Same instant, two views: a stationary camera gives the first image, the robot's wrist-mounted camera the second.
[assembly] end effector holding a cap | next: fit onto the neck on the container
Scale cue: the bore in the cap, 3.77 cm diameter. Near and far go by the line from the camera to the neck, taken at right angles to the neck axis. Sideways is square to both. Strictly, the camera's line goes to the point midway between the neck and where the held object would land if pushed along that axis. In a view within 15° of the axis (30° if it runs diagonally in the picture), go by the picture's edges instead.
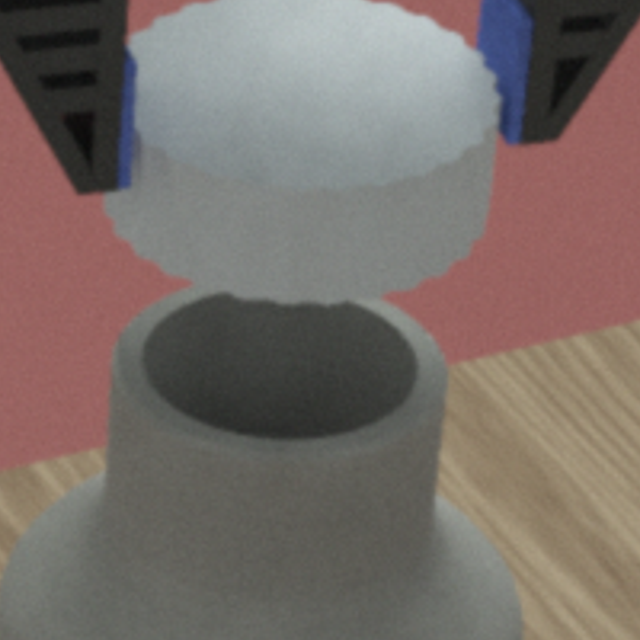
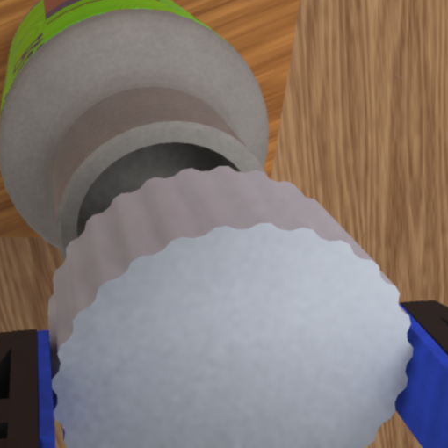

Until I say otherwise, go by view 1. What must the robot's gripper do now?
It's lined up and straight, so slide it straight on.
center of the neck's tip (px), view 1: [279, 362]
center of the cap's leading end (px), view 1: [294, 200]
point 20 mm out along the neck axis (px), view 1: [292, 205]
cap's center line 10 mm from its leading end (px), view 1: [301, 118]
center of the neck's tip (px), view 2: [167, 226]
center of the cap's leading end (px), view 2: [201, 305]
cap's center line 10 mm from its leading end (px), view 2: [223, 359]
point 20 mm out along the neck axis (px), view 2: [198, 302]
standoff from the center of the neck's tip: 20.6 mm
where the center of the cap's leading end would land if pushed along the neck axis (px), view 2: [168, 226]
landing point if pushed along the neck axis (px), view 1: [281, 362]
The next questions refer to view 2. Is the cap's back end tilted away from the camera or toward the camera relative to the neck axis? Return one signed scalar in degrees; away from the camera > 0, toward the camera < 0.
0
